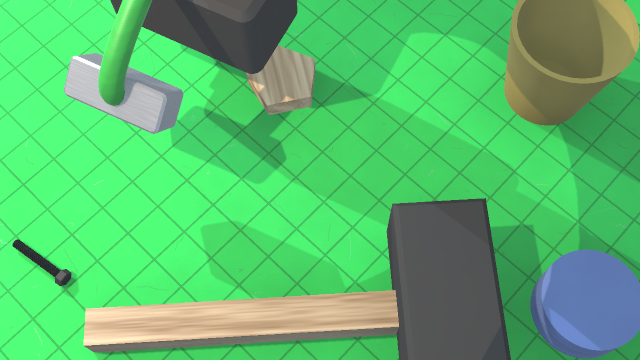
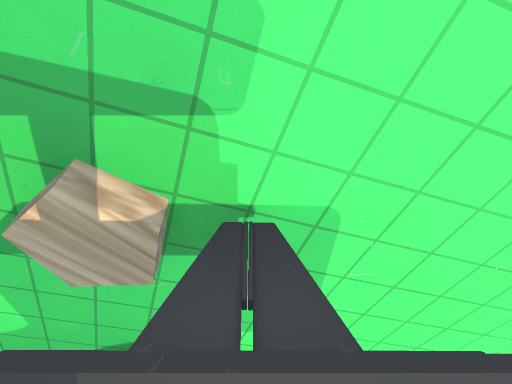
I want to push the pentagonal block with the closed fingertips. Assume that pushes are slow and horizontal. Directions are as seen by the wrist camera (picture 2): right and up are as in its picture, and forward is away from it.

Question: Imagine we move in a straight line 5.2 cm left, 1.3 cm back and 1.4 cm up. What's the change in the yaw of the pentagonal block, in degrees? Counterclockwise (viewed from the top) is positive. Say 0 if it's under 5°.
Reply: 57
